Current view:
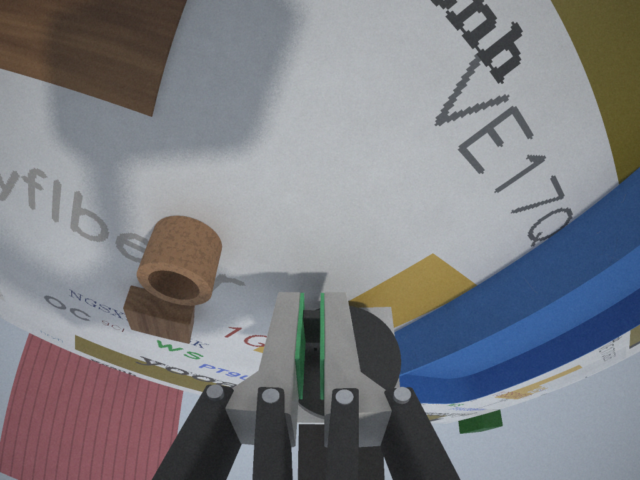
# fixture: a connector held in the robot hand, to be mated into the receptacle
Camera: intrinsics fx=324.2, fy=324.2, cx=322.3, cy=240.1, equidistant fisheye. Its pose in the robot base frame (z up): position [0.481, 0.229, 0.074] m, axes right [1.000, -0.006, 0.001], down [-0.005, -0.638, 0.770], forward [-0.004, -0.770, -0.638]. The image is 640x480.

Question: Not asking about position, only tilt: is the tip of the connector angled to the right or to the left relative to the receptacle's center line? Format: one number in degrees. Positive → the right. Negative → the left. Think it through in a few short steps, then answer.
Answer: Tip at [313, 345]
20 mm back along its center line: [312, 324]
If it were straight, that would be at [311, 325]
The difference has a component of 0.5 px to the right
At about 2.71 px/mm, that's 0.5 / 2.71 = 0.2 mm
Its rear end leans asin(0.2 / 20) = 1° that way, so its tip points to the left
Final answer: -1

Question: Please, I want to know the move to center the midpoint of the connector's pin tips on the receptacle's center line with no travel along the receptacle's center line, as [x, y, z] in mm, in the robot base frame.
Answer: [2.0, 0.0, 1.0]

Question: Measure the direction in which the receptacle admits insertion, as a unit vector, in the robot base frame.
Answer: [0.00, -1.00, 0.00]

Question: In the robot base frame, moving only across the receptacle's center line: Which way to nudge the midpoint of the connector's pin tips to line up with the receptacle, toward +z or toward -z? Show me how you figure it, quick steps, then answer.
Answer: Move to the right ≈ 1.9 mm, along [1.00, 0.00, -0.07]
Move away from the viewer ≈ -1.1 mm, along [-0.07, 0.00, -1.00]
z: 1.9 × -0.07 + -1.1 × -1.0 = 1.0 mm
Final answer: +z

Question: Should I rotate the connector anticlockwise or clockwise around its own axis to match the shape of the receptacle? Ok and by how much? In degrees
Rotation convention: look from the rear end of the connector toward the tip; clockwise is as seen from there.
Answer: Hard to tell from this view: somewhere between 29° clockwise and 4° anticlockwise. A closer look or another angle would help.

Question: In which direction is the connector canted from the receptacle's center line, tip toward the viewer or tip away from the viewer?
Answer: toward

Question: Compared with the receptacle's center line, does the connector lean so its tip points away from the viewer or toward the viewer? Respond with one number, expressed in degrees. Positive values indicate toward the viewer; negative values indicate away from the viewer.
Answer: +2

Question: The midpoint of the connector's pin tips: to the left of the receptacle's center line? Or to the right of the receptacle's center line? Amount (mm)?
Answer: 1.9 mm left

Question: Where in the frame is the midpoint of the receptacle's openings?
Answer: [318, 349]

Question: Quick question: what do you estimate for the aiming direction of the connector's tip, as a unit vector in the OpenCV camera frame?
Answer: [0.00, 0.67, 0.75]

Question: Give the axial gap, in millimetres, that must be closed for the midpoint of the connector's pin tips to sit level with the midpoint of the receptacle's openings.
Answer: 2.2 mm

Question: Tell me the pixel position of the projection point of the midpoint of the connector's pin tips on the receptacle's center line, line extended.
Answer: [318, 347]

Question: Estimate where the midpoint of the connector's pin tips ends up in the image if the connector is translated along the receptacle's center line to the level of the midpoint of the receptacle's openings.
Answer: [313, 347]
